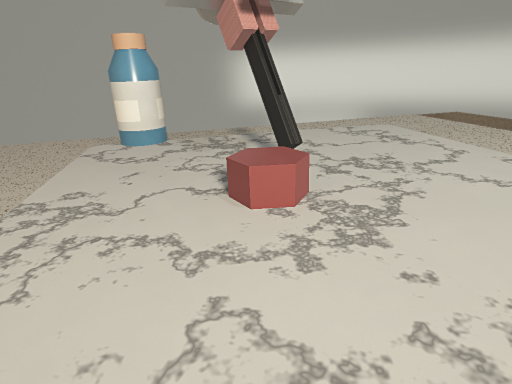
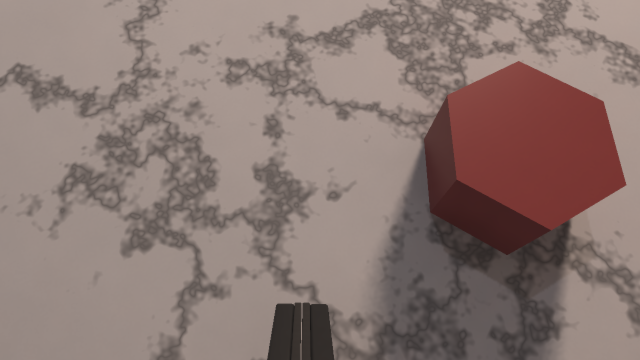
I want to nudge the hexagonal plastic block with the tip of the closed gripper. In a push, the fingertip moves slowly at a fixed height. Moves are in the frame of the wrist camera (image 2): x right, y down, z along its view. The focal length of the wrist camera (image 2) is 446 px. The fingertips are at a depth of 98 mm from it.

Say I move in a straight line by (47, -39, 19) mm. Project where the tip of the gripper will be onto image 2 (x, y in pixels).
(485, 161)

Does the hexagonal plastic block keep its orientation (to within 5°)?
No.
